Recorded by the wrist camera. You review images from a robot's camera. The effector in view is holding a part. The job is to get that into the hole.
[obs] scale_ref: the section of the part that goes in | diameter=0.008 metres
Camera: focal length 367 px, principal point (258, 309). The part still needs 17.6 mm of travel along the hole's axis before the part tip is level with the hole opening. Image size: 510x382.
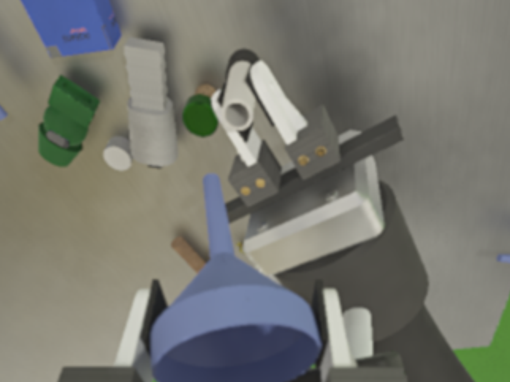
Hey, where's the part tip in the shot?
(211, 180)

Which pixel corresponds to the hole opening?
(237, 115)

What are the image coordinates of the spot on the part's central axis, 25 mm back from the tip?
(218, 228)

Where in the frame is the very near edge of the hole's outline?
(239, 103)

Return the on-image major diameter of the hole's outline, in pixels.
26

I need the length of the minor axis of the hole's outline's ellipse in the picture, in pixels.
24

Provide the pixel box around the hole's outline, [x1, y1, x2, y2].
[224, 102, 249, 127]

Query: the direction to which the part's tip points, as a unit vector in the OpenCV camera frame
[-0.16, -0.83, 0.53]

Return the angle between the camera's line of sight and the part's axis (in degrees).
38

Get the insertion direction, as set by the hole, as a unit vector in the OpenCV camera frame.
[0.06, -0.83, 0.55]

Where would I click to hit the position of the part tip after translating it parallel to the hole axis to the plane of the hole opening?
(216, 152)

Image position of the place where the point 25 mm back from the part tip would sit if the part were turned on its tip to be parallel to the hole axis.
(201, 227)

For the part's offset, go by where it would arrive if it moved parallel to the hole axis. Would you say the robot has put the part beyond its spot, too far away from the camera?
Yes

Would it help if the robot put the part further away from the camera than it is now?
No

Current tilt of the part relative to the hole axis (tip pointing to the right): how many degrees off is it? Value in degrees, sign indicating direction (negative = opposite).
-13
